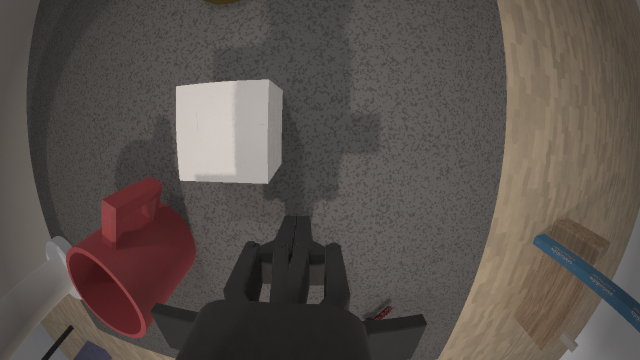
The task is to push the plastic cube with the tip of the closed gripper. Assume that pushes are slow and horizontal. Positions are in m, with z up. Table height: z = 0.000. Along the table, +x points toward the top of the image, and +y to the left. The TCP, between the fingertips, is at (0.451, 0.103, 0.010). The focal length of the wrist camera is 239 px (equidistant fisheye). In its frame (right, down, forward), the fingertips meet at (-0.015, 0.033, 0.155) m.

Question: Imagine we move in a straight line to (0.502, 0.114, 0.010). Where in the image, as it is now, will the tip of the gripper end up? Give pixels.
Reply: (277, 152)

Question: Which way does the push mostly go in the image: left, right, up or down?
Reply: up

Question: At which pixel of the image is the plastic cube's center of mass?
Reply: (234, 129)

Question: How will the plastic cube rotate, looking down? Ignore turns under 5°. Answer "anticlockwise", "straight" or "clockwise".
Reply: anticlockwise
